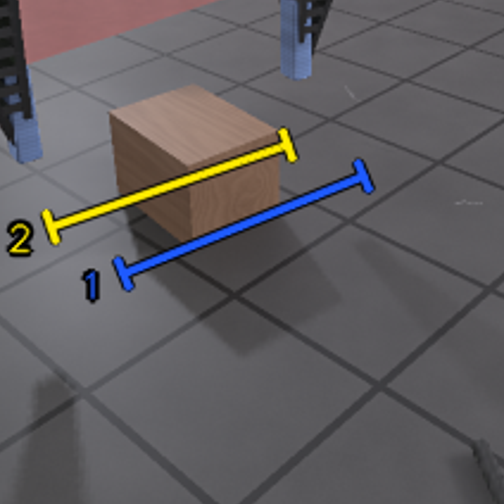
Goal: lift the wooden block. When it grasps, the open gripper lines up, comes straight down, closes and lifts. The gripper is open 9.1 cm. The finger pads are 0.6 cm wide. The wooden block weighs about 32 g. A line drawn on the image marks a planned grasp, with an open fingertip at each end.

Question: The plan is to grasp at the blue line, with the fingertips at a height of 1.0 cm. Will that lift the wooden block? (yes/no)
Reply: no
